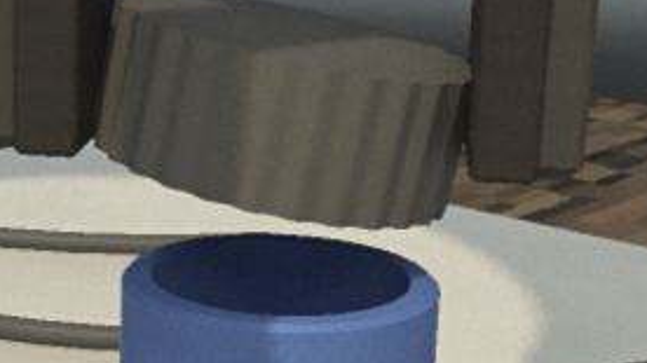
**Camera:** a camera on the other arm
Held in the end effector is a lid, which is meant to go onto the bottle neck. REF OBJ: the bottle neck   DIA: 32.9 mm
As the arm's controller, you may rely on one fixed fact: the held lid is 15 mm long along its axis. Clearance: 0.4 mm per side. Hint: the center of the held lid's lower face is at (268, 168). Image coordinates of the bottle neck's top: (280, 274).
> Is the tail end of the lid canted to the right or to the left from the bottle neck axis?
right
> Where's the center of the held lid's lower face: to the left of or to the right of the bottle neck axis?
left
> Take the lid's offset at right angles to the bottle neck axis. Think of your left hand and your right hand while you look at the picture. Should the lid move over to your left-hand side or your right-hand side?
It should move over to the right-hand side.
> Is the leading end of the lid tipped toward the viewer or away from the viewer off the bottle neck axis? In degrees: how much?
0°
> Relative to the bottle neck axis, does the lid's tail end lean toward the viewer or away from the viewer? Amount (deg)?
0°
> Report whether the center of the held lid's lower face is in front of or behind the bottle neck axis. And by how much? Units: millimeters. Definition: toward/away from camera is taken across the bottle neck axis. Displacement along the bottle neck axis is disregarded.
behind, 9.4 mm
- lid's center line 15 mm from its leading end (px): (299, 32)
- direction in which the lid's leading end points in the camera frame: [-0.21, 0.94, 0.28]
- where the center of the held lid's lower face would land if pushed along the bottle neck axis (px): (265, 248)
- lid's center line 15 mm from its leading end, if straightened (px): (274, 29)
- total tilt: 10°
